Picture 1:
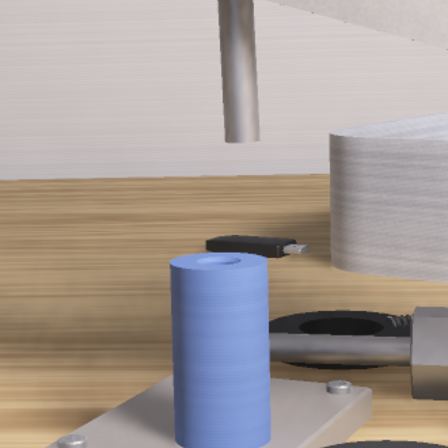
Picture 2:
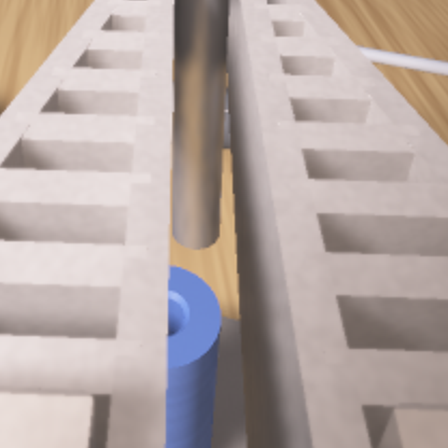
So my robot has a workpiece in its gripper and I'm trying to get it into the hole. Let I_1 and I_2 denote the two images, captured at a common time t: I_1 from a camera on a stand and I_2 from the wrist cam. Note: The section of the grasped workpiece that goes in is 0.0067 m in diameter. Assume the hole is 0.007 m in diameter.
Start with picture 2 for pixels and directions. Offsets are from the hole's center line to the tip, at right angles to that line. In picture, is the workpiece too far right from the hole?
Yes
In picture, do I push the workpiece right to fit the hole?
No
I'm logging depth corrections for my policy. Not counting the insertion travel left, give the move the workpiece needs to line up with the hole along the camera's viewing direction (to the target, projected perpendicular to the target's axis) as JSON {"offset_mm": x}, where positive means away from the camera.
{"offset_mm": 4.4}
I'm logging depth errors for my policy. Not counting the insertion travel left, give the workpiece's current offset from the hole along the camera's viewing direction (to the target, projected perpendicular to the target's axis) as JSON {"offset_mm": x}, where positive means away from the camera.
{"offset_mm": -4.4}
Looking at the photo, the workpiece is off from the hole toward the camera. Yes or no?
Yes
